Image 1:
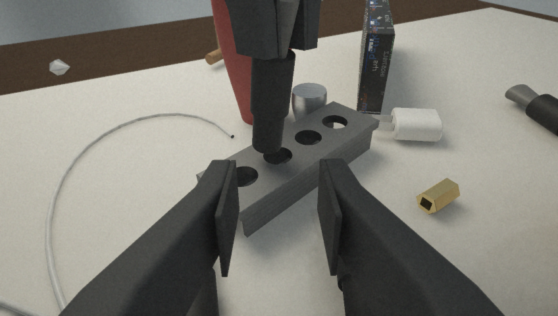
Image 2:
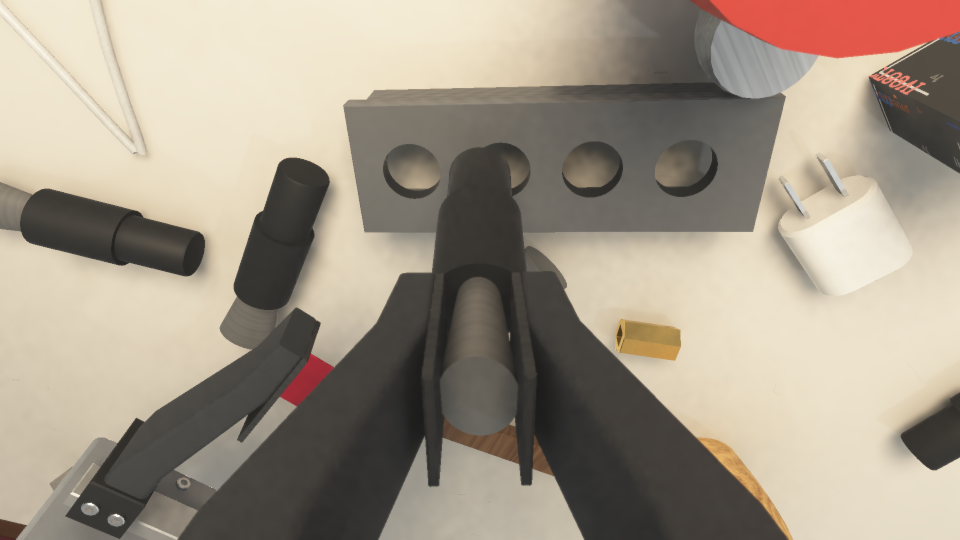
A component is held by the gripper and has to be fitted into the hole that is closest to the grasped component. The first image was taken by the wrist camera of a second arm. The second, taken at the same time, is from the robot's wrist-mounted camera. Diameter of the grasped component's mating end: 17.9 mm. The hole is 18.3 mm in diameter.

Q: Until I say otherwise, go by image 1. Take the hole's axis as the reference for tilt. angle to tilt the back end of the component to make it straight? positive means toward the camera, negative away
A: -2°
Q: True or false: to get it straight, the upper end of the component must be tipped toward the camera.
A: False
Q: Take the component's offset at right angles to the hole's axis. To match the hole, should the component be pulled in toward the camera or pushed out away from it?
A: Pushed out
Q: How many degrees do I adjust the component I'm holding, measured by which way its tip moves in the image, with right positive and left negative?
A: 7°
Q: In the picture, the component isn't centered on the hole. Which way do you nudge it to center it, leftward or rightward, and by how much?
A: Rightward, 6.4 mm
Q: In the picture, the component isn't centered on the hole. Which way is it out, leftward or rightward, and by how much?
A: Leftward, 6.4 mm
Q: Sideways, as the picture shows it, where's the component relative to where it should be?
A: Too far left
